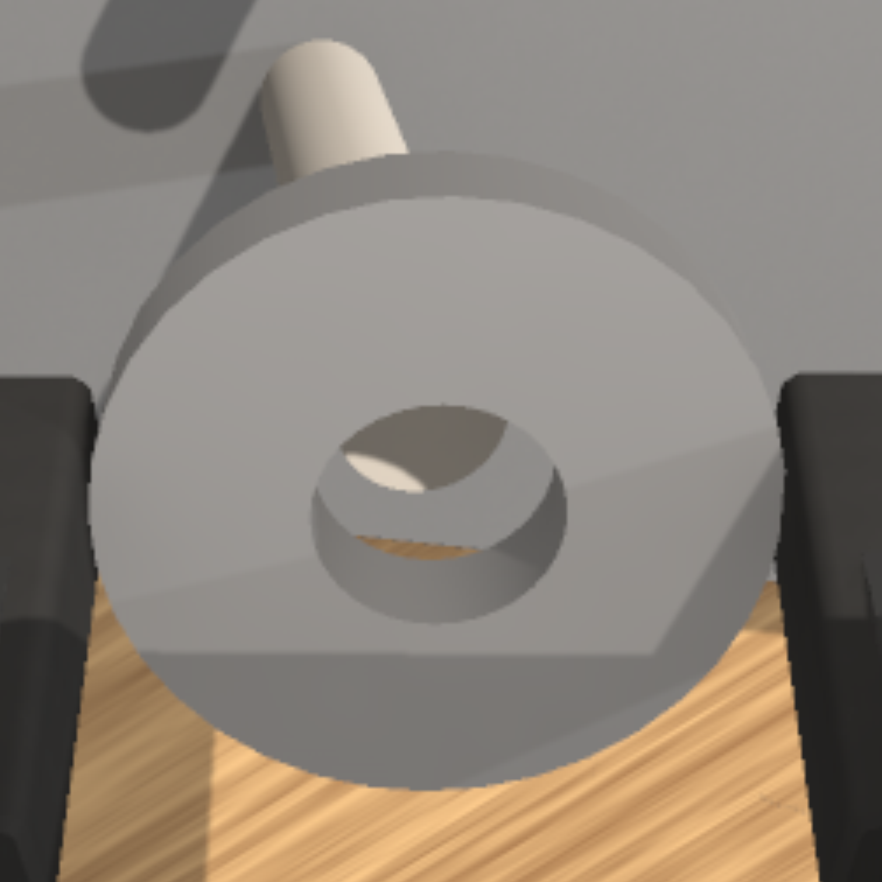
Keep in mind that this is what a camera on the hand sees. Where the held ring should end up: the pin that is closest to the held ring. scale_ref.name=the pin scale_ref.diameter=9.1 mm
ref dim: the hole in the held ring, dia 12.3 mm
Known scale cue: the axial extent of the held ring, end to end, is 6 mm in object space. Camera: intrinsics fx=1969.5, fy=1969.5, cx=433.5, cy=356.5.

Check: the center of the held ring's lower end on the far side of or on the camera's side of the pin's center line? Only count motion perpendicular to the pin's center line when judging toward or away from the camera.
Far side

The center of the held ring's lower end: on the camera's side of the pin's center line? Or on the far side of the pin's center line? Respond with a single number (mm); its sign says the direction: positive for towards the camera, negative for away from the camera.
-1.0

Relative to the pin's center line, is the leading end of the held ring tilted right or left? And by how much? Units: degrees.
Right, 6.6°
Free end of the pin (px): [421, 413]
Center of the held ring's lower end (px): [434, 457]
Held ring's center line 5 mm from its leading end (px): [438, 510]
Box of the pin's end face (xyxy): [333, 331, 508, 491]
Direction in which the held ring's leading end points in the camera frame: [-0.04, -0.46, 0.89]
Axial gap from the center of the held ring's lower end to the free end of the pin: 3.0 mm
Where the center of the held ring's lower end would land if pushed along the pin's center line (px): [425, 429]
